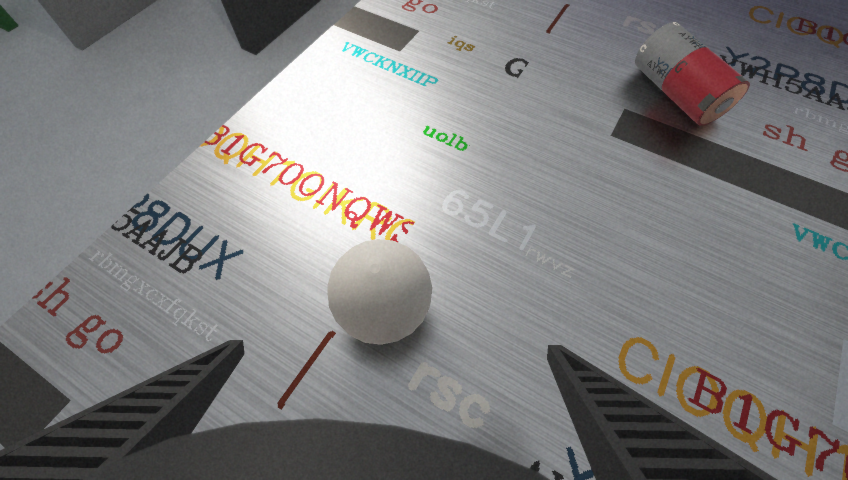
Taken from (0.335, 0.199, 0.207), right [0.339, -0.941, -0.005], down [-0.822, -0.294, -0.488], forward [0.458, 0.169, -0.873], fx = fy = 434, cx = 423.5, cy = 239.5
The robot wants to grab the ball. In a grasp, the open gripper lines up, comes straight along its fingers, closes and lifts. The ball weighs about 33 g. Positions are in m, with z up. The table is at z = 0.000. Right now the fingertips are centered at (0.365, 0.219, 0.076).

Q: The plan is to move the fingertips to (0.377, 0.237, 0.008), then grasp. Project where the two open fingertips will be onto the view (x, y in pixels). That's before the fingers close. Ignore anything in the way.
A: (278, 351) and (478, 354)

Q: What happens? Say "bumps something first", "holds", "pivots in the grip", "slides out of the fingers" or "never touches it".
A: never touches it

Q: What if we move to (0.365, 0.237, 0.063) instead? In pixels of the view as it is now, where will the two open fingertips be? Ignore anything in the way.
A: (212, 340) and (484, 345)

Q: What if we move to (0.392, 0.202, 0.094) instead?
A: (323, 264) and (642, 268)

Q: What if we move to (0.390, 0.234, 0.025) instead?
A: (288, 316) and (498, 319)

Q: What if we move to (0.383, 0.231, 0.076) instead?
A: (241, 285) and (523, 289)

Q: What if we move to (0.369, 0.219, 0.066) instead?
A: (261, 346) and (541, 350)

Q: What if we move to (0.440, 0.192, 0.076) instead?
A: (414, 182) and (662, 185)

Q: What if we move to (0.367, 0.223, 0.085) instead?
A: (225, 330) and (543, 335)
